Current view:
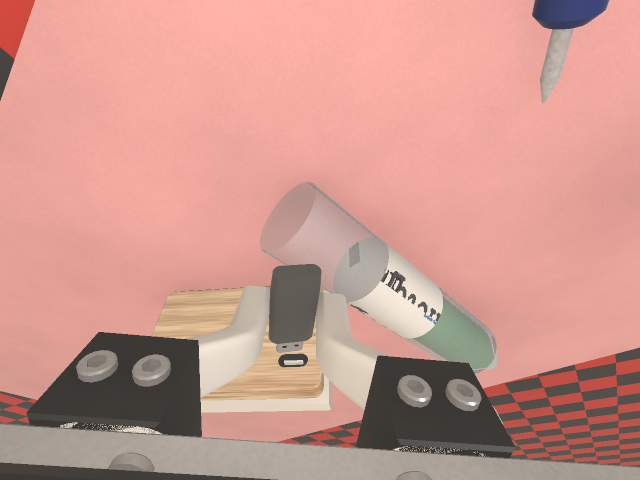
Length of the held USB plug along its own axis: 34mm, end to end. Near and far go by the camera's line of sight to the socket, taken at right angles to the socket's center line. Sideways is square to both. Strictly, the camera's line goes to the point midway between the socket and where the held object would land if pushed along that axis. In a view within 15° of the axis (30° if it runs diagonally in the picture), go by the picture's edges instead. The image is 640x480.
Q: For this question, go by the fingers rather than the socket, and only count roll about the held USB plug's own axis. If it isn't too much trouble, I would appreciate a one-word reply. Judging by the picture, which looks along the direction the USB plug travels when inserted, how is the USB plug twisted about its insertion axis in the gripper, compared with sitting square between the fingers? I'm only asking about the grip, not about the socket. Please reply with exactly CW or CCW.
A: CCW
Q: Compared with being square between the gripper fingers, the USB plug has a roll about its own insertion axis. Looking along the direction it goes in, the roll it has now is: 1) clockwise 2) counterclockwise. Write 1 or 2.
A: 2
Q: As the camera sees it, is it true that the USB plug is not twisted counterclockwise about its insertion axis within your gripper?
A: No
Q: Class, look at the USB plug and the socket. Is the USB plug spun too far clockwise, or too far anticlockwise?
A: anticlockwise
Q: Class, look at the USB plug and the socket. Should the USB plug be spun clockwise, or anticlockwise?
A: clockwise
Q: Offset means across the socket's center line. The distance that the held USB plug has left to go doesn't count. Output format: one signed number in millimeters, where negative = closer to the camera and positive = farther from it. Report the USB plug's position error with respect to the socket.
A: -3
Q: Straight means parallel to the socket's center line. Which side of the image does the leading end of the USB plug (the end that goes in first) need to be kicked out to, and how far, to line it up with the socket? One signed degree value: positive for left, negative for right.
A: -15°
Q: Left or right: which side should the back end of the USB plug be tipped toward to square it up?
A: Left
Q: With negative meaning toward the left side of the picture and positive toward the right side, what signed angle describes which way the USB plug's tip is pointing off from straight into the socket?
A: -15°
